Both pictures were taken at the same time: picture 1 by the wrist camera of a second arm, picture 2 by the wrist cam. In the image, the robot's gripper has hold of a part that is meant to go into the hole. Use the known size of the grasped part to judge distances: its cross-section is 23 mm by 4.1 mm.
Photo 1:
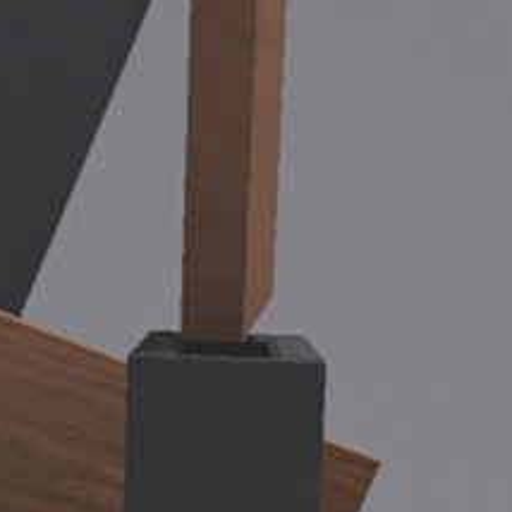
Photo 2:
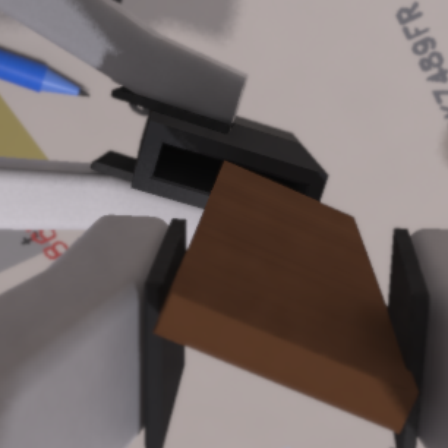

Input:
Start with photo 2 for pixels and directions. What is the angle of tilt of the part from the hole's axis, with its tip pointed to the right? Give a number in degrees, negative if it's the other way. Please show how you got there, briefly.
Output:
Tip at [284, 199]
50 mm back along its center line: [285, 270]
If it were straight, that would be at [329, 281]
The difference has a component of 43.2 px to the left
At about 8.48 px/mm, that's 43.2 / 8.48 = 5.1 mm
Its rear end leans asin(5.1 / 50) = 6° that way, so its tip points to the right
So: 6
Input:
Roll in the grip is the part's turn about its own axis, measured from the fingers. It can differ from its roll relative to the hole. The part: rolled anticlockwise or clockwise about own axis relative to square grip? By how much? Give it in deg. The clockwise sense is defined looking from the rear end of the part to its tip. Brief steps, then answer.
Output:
Across its tip, its midline runs from [219, 171] to [348, 227]
Square in the fingers, that would run from [214, 197] to [355, 202]
So it's rolled about 21° clockwise
So: 21 deg clockwise
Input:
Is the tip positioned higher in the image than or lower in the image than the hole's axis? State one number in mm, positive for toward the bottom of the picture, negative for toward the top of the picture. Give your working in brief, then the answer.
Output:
Tip at [284, 199], hole at [230, 181]
Gap along the axis ≈ 1.3 mm
Pushed straight in, it lands at [284, 198]
Its miss has a component of 18.1 px toward the bottom of the picture
Scale that way ≈ 6.03 px/mm
Offset = 18.1 / 6.03 = 3.0 mm
So: 3.0
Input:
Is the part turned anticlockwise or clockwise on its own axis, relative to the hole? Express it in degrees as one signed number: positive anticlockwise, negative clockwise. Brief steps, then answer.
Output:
Across its tip, its midline runs from [219, 171] to [348, 227]
Matched to the hole, that would run from [217, 178] to [351, 220]
So it's rolled about 6° clockwise
So: -6
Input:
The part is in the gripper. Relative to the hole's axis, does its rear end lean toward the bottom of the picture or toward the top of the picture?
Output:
Up
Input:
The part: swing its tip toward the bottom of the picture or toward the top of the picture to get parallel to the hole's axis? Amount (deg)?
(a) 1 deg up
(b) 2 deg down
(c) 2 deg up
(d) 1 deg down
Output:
c
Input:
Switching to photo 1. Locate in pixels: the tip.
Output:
[230, 317]
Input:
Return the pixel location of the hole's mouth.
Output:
[227, 344]
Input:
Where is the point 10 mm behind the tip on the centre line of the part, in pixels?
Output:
[236, 171]
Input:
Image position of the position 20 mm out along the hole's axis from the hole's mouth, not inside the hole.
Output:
[238, 23]
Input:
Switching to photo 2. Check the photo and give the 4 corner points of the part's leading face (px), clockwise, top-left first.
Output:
[224, 160], [354, 216], [343, 238], [215, 183]
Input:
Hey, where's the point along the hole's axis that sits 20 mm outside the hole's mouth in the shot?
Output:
[238, 205]
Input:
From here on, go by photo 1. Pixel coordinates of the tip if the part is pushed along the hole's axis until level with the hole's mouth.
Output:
[229, 337]
